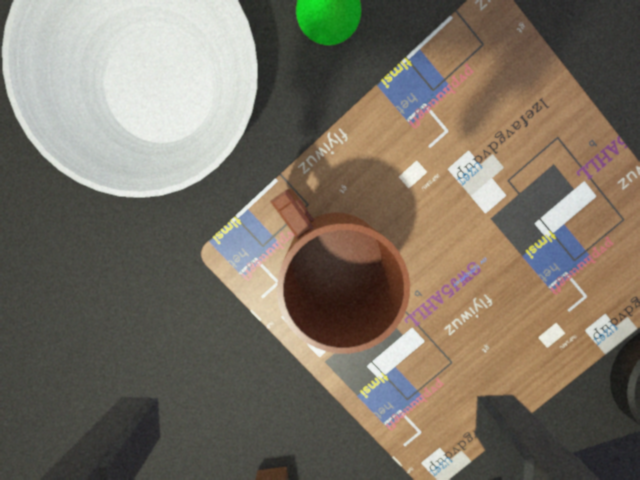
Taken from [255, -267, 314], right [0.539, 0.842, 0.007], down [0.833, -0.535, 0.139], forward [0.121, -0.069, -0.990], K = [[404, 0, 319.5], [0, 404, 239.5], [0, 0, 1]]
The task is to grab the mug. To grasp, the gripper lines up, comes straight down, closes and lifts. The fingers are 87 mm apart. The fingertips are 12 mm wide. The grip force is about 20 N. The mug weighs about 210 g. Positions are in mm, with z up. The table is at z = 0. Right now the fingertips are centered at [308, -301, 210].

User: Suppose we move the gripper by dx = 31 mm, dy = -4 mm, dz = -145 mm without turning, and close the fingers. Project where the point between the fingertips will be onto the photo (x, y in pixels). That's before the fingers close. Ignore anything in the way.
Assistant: [338, 327]

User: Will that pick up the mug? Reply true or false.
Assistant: false

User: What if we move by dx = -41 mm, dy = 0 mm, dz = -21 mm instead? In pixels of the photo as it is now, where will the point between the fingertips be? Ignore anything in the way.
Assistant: [247, 274]

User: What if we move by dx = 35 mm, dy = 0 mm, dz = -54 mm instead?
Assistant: [363, 407]
